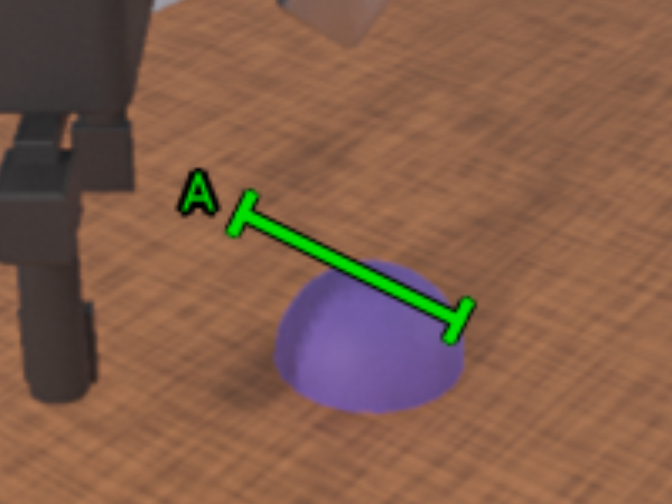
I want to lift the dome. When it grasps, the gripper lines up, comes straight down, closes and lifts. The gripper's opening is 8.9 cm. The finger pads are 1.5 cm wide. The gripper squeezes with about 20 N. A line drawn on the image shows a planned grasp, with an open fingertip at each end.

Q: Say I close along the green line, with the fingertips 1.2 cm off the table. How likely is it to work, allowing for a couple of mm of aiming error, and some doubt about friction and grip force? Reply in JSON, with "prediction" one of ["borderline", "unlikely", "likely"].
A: {"prediction": "unlikely"}
